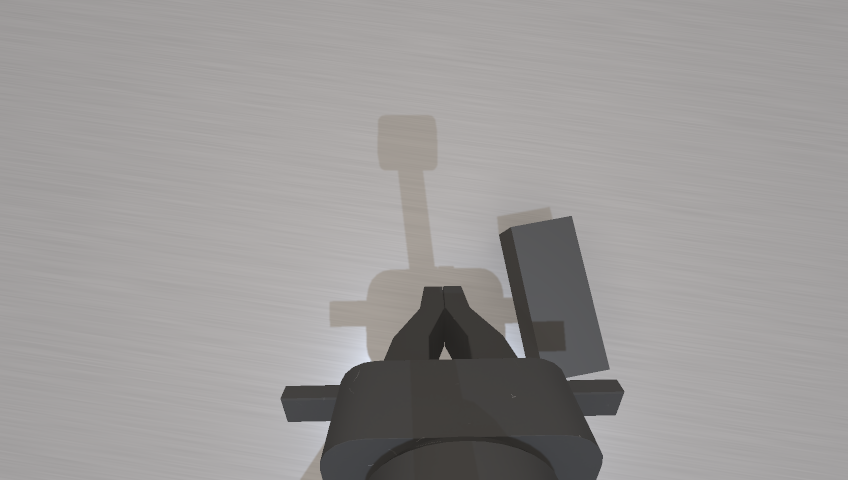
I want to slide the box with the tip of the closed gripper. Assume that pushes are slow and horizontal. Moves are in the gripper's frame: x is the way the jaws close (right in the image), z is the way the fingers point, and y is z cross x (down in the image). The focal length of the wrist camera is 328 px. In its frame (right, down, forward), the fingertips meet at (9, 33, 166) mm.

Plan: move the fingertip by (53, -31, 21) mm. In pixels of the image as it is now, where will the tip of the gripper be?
(541, 230)

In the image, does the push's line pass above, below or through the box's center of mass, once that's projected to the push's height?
Above it

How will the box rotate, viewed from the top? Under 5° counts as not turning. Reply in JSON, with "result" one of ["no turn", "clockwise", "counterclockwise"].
{"result": "clockwise"}
